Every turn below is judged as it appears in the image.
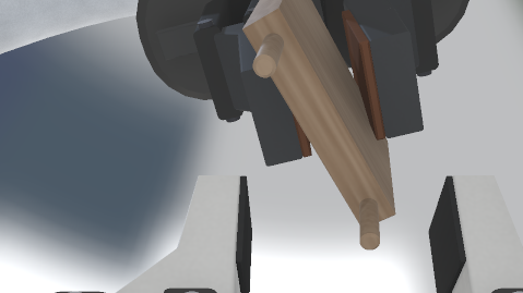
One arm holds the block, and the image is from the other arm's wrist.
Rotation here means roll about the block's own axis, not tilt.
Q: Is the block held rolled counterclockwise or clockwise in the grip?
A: counterclockwise
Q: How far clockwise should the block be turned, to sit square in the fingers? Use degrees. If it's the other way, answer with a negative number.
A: 17
